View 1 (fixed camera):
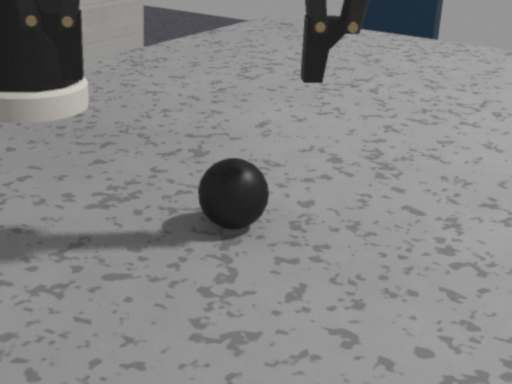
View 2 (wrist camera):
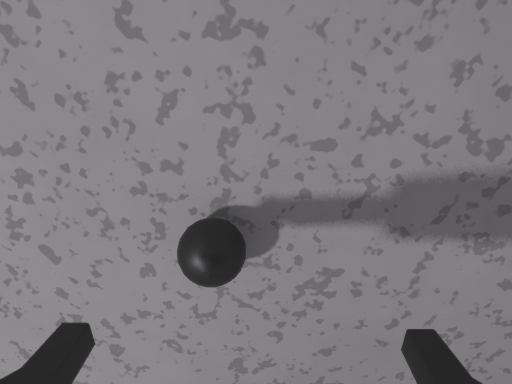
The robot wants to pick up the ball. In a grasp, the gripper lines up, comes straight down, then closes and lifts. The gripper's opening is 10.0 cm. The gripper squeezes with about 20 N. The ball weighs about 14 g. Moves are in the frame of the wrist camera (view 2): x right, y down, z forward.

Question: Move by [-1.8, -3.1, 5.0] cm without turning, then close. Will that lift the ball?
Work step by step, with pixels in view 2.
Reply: Open fingertips: [111, 223] and [316, 226]
Their height above the table: 2.1 cm
Way in: clear.
The fingers overlap it by 0.8 cm from their tips.
They meet a corner or a slope.
That's too steep for friction to hold.
Answer: No.

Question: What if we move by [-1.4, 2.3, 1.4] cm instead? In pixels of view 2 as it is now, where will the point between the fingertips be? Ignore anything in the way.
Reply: [210, 380]

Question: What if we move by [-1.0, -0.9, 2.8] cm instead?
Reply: [225, 281]

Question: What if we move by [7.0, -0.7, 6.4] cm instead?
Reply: [382, 266]
